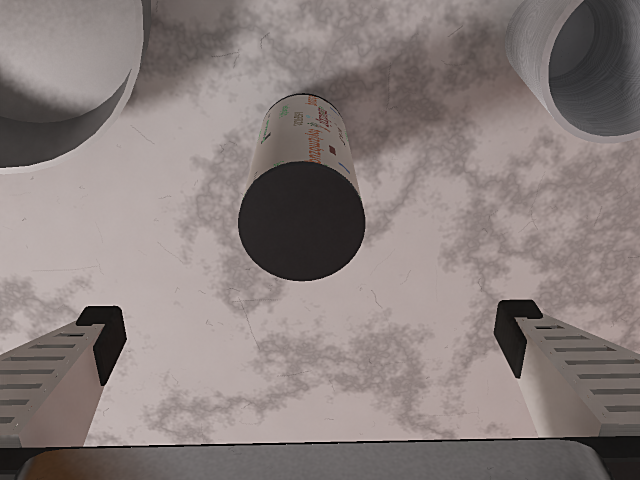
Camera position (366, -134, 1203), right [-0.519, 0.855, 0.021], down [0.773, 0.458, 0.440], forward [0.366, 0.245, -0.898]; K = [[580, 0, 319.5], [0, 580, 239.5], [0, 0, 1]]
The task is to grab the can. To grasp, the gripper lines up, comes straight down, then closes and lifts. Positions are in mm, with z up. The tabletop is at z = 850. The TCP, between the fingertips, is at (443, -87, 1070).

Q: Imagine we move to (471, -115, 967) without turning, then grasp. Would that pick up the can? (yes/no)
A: no

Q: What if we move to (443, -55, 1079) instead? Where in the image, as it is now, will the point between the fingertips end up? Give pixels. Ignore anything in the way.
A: (413, 389)

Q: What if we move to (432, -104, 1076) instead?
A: (274, 274)
